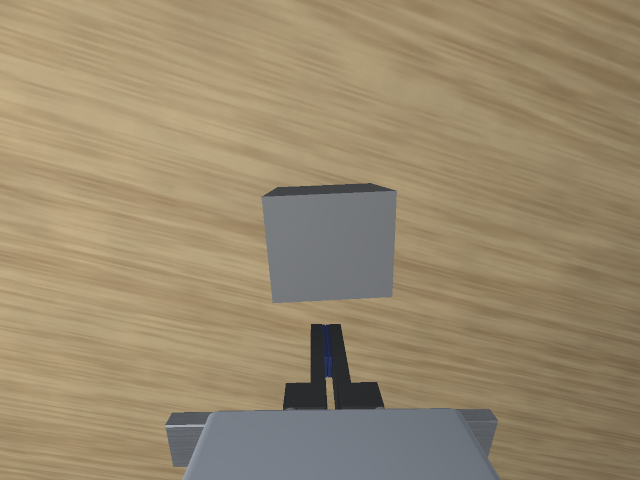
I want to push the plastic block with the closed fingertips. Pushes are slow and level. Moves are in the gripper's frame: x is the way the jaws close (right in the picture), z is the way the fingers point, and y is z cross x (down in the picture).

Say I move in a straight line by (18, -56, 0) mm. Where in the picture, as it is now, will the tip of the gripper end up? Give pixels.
(357, 252)

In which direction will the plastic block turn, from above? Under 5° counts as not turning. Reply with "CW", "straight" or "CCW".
CCW

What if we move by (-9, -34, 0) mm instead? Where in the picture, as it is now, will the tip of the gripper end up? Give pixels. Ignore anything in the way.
(311, 285)

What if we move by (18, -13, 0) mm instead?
(354, 315)

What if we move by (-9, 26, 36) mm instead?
(311, 332)

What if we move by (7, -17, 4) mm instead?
(336, 305)
